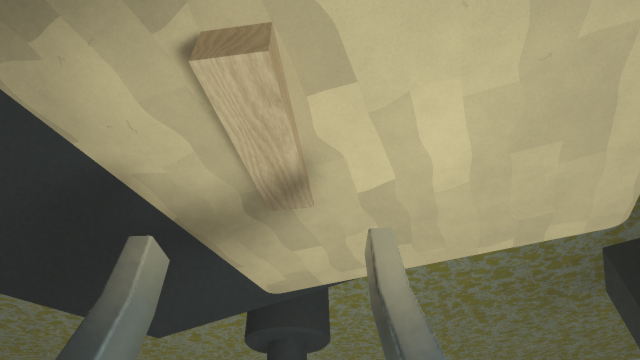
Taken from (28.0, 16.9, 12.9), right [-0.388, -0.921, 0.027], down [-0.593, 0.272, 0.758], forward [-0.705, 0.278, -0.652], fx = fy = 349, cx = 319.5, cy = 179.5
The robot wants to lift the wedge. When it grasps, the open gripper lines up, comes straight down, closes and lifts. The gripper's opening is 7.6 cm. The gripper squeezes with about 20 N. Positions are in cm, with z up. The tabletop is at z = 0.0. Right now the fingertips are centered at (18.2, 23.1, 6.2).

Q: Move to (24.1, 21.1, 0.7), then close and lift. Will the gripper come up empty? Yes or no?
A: Yes

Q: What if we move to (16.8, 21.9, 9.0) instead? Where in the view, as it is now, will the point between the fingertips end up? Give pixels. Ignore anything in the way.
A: (311, 328)

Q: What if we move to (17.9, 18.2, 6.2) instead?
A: (395, 218)

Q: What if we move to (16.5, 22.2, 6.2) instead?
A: (305, 260)

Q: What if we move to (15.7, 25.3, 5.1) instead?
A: (251, 260)

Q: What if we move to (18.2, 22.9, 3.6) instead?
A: (272, 189)

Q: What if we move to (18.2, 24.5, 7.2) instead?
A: (229, 277)

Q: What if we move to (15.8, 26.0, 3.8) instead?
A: (240, 239)

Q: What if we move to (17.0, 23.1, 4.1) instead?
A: (282, 215)
